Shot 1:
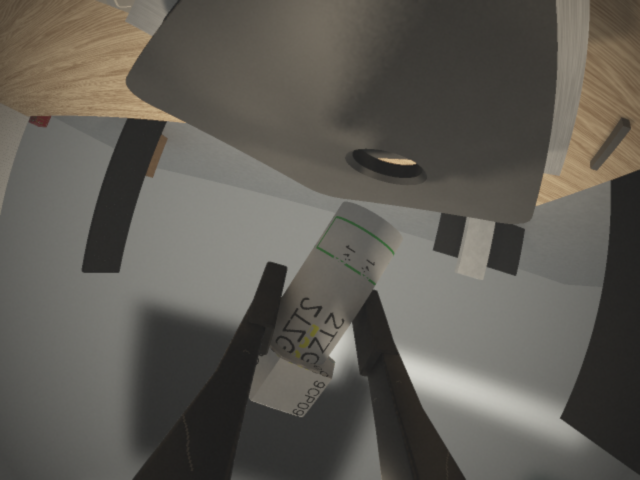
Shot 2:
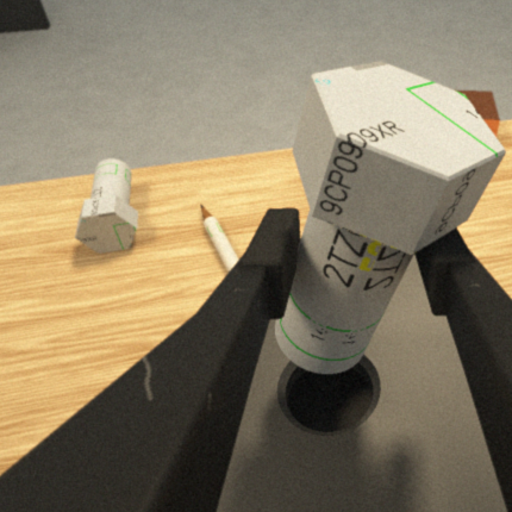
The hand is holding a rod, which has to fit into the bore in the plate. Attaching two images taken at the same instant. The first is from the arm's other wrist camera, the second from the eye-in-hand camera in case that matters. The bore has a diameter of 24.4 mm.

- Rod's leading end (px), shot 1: [372, 222]
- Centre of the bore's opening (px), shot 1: [385, 168]
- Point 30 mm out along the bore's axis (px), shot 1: [362, 255]
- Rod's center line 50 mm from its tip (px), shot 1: [292, 345]
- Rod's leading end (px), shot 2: [321, 332]
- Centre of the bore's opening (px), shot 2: [329, 386]
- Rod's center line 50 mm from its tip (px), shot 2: [381, 183]
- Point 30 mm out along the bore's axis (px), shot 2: [324, 318]
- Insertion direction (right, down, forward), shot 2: [-0.01, 0.72, 0.69]
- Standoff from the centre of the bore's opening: 18 mm
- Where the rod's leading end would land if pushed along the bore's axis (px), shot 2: [324, 371]
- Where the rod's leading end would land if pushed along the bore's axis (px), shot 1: [384, 173]
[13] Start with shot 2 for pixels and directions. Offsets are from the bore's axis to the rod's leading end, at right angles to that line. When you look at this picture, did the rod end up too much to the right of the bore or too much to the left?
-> left
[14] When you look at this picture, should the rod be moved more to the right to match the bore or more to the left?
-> right
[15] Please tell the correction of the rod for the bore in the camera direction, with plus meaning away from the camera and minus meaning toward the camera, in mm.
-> -5 mm
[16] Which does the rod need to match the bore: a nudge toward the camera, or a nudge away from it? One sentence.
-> It needs a nudge toward the camera.
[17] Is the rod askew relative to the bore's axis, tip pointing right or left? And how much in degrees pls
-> Left, 16°
